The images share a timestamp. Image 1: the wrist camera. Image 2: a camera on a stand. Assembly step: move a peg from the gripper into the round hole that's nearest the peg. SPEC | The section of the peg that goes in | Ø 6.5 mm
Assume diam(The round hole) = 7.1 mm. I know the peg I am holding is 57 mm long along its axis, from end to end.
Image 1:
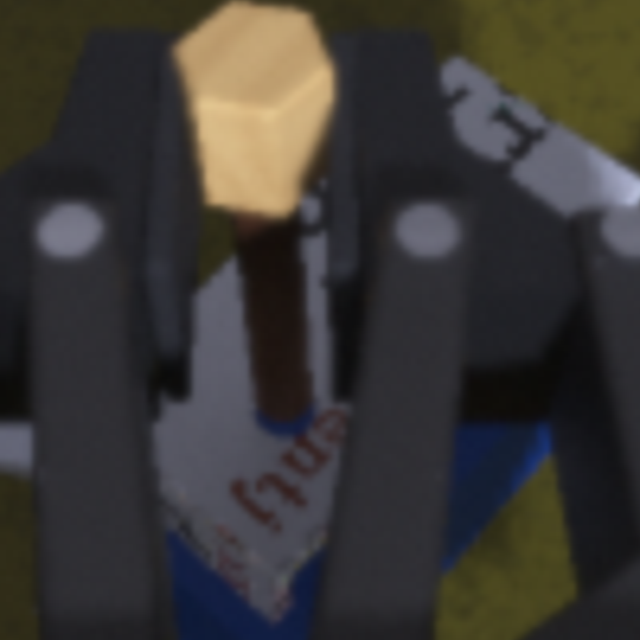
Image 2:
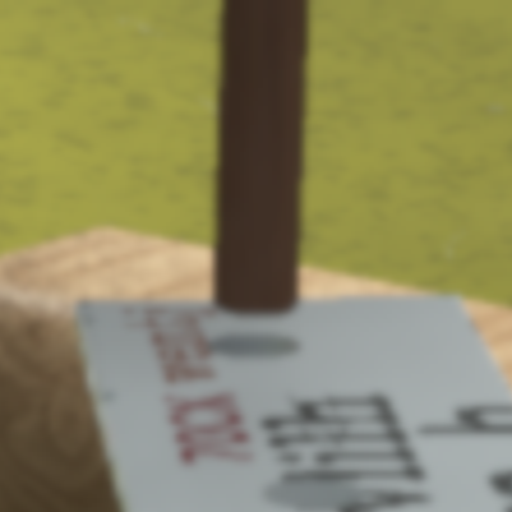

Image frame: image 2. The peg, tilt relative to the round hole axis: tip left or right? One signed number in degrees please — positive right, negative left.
-2
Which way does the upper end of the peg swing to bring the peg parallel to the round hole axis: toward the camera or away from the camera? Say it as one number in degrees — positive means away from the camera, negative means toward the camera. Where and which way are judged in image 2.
0
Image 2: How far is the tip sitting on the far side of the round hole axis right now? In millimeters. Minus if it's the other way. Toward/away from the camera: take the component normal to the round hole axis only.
0
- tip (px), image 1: (283, 396)
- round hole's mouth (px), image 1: (285, 408)
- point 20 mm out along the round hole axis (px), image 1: (282, 316)
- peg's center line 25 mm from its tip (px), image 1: (272, 271)
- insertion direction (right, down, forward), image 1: [0.00, 0.63, 0.78]
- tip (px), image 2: (254, 307)
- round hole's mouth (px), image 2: (254, 345)
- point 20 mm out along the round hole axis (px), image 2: (254, 77)
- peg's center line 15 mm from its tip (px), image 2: (261, 105)
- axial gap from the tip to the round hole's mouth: 3 mm
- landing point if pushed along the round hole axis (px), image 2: (254, 345)
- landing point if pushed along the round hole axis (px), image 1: (283, 408)
